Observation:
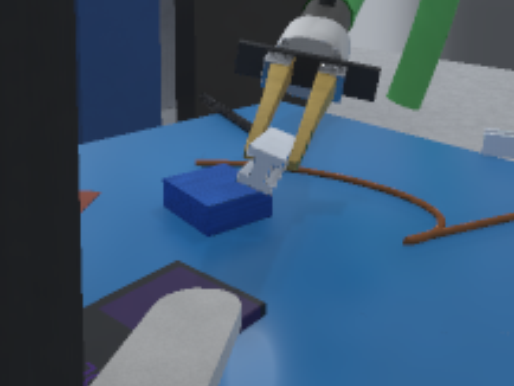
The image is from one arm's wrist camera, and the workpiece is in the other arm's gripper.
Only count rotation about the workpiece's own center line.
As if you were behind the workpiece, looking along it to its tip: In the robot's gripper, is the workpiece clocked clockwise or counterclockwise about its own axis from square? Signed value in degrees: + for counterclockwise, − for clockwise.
+10
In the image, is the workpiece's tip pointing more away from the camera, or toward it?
Toward
